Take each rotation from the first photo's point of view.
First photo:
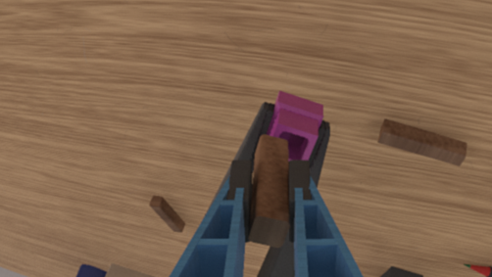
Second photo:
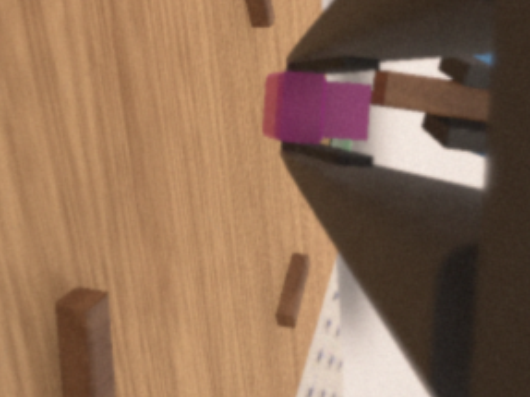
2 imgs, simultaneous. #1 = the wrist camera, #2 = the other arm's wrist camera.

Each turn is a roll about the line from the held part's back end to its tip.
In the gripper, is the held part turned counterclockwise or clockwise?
Clockwise
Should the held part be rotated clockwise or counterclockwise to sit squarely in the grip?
Counterclockwise
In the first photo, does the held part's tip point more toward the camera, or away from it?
Away
